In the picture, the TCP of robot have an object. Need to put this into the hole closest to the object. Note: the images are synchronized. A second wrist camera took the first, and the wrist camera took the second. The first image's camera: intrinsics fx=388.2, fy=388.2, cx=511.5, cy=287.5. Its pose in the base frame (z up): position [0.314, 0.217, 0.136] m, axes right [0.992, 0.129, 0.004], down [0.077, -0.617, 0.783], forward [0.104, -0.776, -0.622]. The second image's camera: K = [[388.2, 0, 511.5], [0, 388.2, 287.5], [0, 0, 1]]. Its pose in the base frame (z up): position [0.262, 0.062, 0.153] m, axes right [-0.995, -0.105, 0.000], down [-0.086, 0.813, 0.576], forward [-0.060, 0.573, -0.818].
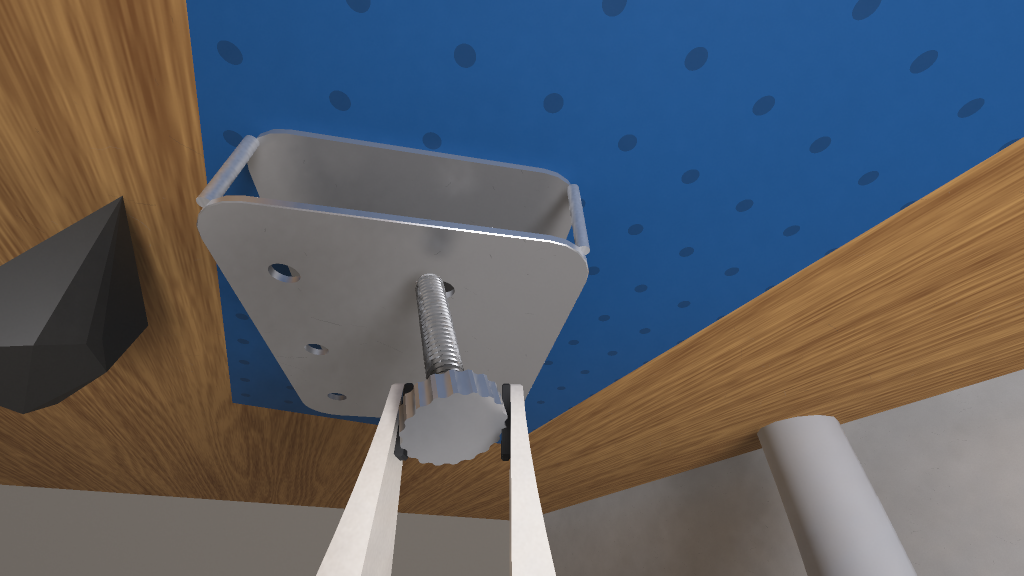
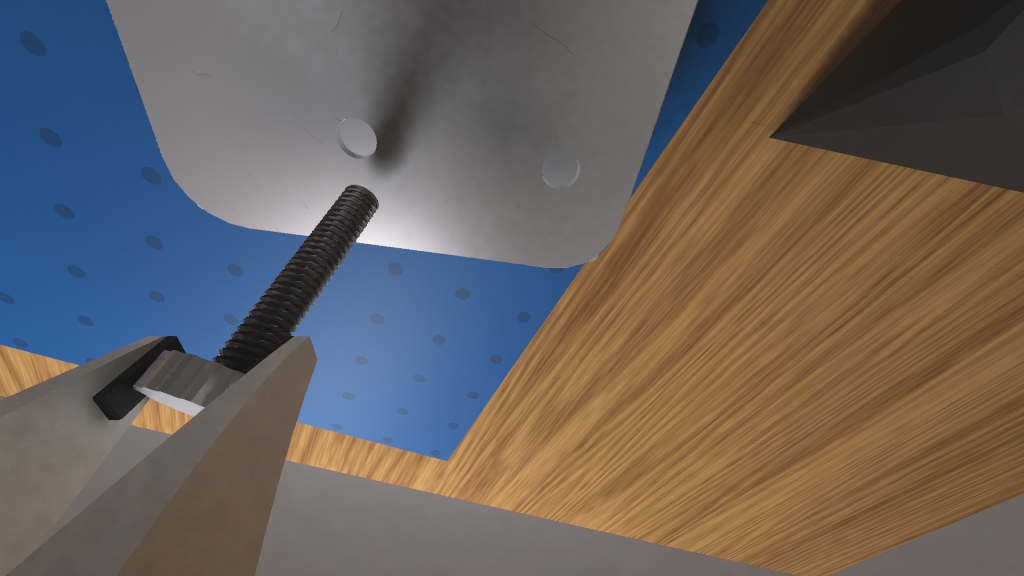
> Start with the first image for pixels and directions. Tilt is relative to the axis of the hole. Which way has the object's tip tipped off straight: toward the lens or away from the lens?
Away from the lens, by 21°.
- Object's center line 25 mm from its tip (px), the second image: (314, 265)
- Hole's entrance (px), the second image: (356, 138)
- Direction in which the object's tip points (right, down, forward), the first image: [-0.26, -0.53, 0.81]
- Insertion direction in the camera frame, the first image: [0.00, -0.78, 0.62]
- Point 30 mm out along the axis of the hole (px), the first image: (431, 358)
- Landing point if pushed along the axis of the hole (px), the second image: (371, 186)
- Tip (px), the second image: (362, 197)
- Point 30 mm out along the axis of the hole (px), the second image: (310, 176)
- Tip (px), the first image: (429, 284)
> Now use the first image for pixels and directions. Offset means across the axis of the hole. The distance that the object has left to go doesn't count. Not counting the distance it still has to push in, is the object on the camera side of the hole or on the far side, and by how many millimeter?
On the camera side, 13.0 mm.
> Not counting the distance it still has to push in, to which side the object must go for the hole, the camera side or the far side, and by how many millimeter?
To the far side, 13.0 mm.
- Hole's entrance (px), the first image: (440, 289)
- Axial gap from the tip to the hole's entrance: 8.5 mm
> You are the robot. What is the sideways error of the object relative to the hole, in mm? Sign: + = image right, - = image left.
-4.3 mm
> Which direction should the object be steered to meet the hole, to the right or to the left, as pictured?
It should be steered to the right.
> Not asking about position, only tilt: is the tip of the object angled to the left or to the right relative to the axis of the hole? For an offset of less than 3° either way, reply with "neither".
Left
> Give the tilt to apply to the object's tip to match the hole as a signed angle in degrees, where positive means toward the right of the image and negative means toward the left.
+10°
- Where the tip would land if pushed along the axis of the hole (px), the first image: (432, 266)
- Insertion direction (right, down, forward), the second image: [0.00, -0.58, 0.82]
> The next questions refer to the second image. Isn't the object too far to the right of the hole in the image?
Yes
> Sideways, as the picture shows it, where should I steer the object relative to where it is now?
Further left
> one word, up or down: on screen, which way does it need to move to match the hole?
up
